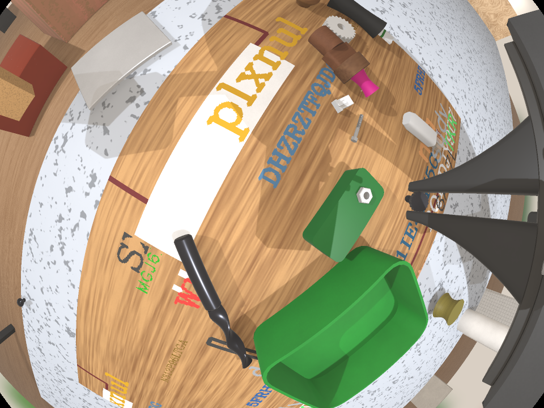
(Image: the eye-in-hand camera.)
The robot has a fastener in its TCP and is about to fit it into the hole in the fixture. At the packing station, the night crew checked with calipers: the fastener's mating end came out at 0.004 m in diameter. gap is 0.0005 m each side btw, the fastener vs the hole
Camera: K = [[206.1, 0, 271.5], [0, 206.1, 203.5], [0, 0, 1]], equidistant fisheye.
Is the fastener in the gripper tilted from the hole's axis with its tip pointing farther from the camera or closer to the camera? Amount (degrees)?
Farther, 30°
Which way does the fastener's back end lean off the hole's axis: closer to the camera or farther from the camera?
Closer
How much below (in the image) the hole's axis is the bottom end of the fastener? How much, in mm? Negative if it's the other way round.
1
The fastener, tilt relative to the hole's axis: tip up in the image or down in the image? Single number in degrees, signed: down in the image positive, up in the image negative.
-4
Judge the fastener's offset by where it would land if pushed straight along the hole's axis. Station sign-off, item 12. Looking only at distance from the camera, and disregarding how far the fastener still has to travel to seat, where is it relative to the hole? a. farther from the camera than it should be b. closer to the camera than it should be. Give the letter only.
a
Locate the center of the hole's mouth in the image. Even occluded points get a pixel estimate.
(366, 195)
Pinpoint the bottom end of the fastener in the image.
(407, 198)
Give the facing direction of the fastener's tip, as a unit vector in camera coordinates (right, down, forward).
[0.31, -0.11, 0.94]
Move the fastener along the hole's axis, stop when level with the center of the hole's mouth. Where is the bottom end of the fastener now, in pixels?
(375, 196)
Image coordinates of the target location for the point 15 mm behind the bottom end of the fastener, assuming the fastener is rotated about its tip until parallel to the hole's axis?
(429, 200)
